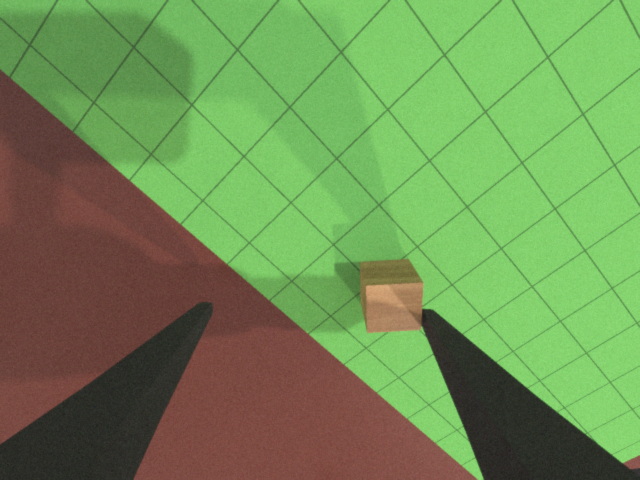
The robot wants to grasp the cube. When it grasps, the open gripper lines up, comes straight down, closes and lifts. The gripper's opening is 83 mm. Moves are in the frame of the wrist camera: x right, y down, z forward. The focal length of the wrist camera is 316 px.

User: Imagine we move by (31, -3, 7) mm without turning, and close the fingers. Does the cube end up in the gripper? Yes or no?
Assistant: Yes

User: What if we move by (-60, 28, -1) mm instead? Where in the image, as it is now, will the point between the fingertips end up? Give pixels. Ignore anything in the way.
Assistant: (164, 380)
